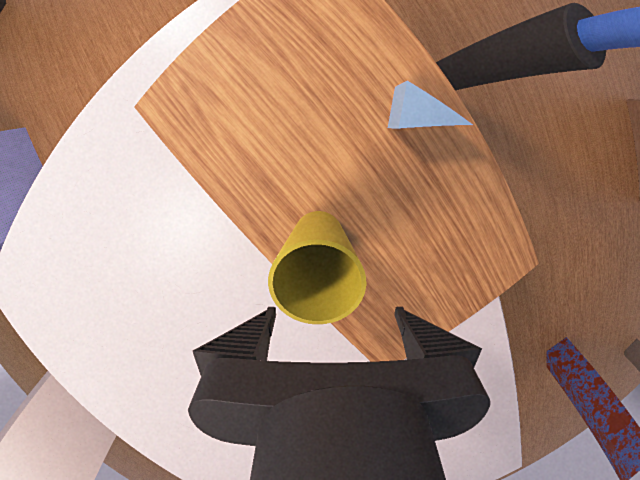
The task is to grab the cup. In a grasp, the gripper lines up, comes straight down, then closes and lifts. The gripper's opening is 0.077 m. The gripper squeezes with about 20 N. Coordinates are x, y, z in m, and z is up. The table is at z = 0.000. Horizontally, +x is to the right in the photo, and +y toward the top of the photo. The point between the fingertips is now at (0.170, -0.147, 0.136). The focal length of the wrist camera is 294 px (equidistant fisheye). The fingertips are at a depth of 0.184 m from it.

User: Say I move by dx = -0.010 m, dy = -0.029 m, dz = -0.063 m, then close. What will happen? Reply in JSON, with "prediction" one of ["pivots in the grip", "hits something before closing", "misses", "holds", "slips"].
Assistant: {"prediction": "slips"}

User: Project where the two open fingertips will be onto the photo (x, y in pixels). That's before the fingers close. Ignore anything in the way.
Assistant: (277, 295) and (364, 296)

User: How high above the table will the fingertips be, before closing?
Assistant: 0.072 m

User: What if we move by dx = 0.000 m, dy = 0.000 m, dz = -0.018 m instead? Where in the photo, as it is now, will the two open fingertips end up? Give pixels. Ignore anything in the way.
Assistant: (279, 295) and (389, 296)

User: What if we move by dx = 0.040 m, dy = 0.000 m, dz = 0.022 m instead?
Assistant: (339, 333) and (461, 327)

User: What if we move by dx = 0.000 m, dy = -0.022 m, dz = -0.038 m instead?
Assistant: (285, 305) and (381, 305)

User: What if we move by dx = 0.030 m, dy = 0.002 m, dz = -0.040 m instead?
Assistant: (322, 278) and (420, 277)
